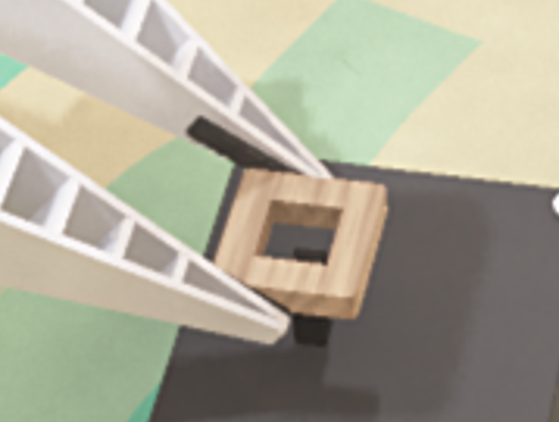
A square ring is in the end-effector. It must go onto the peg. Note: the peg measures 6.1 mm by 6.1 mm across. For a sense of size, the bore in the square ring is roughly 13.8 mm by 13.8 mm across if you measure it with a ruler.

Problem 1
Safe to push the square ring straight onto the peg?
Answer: Yes. It's lined up and straight, so push it straight on.
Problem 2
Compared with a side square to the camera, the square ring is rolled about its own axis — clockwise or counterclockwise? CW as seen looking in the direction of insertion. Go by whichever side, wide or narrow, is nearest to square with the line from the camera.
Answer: Clockwise
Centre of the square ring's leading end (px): x=301, y=254
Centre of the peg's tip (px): x=307, y=261
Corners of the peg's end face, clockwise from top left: x=295, y=247, x=326, y=251, x=319, y=276, x=287, y=272
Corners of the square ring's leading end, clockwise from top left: x=247, y=191, x=388, y=208, x=356, y=321, x=211, y=303
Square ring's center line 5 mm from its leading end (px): x=299, y=237
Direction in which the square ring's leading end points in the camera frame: [-0.01, 0.78, 0.63]
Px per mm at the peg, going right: 5.4
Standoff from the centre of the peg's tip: 0.25 cm
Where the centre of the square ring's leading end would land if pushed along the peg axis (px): x=301, y=263
